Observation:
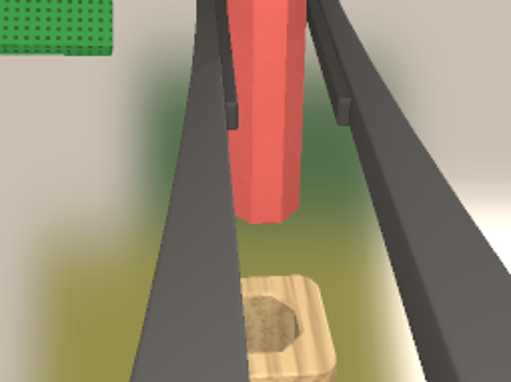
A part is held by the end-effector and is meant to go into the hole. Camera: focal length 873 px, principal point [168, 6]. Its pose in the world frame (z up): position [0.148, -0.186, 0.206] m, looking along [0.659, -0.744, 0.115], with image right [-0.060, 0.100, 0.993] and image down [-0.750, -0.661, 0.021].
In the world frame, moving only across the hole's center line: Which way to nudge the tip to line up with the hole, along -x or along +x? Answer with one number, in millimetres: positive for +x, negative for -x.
0.1
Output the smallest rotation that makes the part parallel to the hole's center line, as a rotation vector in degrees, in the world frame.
[0, 0, 0]
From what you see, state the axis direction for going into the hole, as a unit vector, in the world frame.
[-0.39, -0.91, 0.11]
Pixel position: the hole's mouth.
[260, 320]
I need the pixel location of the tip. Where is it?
[261, 204]
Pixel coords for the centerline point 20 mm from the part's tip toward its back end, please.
[263, 116]
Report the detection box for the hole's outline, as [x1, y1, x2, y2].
[223, 293, 299, 350]
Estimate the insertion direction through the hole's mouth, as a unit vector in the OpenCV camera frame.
[0.04, 0.90, 0.43]
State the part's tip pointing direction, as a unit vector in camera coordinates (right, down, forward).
[0.03, 0.90, 0.43]
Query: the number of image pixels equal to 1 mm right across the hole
4.9
